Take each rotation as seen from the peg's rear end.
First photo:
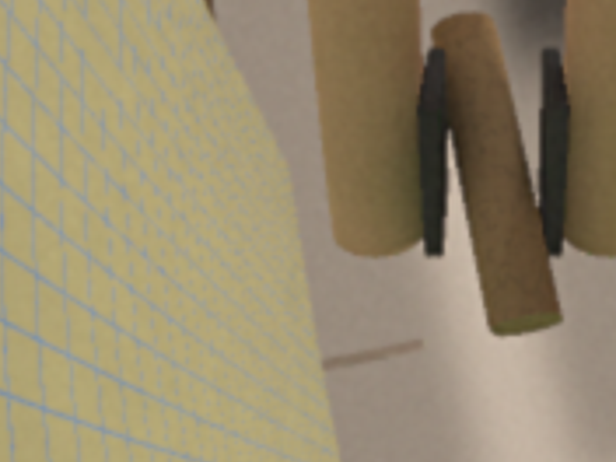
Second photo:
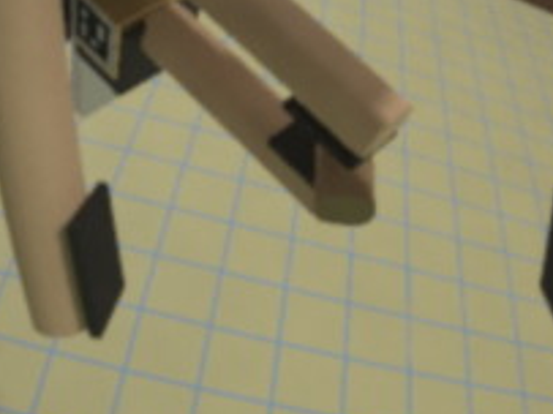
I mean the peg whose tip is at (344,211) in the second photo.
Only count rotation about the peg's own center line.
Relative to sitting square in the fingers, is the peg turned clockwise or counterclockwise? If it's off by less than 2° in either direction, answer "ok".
Clockwise

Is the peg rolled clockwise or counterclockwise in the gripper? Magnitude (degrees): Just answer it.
Clockwise, 10°
